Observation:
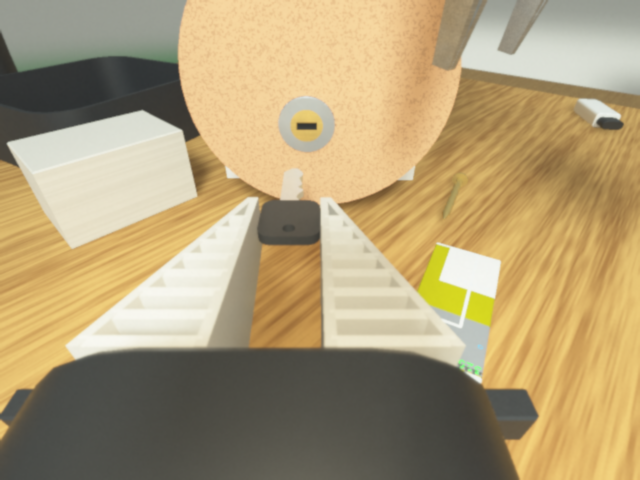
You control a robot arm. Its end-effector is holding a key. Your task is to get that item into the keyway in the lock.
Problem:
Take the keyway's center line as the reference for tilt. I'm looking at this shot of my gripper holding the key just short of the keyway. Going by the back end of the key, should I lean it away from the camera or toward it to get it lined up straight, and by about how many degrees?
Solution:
Toward the camera, 2°
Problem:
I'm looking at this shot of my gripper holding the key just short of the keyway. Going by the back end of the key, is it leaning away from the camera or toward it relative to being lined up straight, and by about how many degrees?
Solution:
Away from the camera, 2°
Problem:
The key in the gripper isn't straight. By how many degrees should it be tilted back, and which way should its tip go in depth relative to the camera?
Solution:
2°, tip away from the camera
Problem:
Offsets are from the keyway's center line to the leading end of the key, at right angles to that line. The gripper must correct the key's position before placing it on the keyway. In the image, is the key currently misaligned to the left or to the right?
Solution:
To the left
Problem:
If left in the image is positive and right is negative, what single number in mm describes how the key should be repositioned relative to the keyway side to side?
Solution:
-2.2 mm
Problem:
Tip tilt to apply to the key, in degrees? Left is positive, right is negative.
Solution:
-2°
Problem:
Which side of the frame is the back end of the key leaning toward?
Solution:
Right
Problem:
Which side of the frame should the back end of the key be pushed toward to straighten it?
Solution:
Left
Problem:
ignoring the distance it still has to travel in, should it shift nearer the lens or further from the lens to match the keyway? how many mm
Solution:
nearer the lens, 12.3 mm
